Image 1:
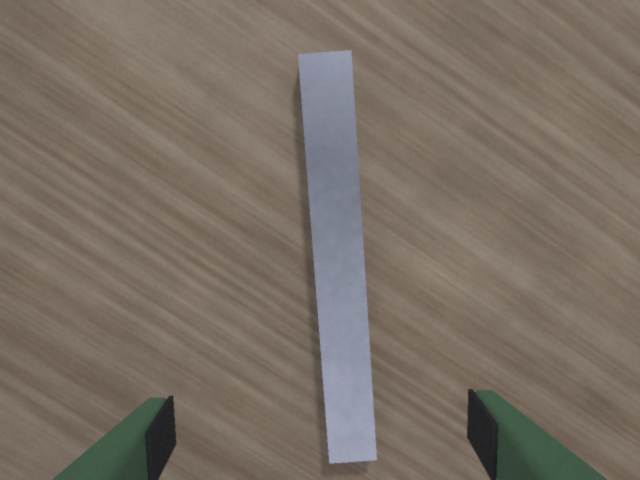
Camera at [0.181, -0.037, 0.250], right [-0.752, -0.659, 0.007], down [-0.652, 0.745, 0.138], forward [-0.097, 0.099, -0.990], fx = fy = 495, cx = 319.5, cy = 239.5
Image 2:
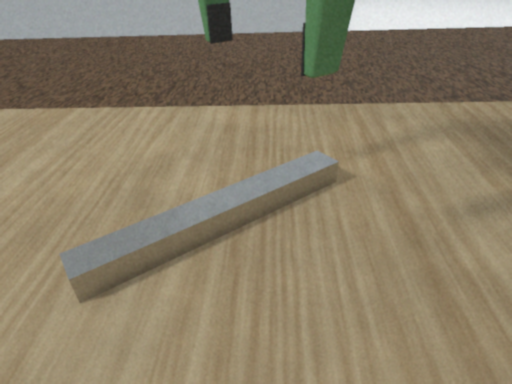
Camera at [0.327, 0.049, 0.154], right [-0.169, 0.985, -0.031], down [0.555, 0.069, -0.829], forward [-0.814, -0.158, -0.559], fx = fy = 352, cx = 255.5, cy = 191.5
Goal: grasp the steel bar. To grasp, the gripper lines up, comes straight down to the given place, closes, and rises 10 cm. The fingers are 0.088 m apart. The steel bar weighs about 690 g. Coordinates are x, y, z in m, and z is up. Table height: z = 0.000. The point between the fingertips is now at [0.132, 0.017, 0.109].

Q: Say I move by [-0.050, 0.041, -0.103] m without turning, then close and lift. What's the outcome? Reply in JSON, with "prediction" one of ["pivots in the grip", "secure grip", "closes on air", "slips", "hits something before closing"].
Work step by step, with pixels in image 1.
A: Open fingertips: [256, 436] and [423, 432]
Their height above the table: 0.006 m
Way in: clear.
The fingers overlap it by 0.013 m from their tips.
Width at the pads: 0.024 m
Once gripped, the pads press on it head-on.
Weight: about 690 g
Center of mass: [338, 265], 0.093 m horizontally from the middle of where it's gripped
That's more twist than the pads can resist.
Answer: {"prediction": "pivots in the grip"}

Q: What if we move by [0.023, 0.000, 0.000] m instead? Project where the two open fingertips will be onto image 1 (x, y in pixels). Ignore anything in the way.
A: [115, 372] and [412, 366]

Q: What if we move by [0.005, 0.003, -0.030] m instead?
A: [182, 375] and [426, 370]

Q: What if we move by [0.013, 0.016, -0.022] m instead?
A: [135, 396] and [389, 390]

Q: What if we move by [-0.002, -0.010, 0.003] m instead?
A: [201, 405] and [500, 398]

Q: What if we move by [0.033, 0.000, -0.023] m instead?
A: [119, 327] and [377, 321]

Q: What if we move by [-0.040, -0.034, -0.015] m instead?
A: [346, 400] and [611, 394]

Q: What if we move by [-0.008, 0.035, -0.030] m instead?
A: [154, 459] and [393, 454]

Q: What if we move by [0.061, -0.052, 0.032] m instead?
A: [63, 144] and [473, 136]
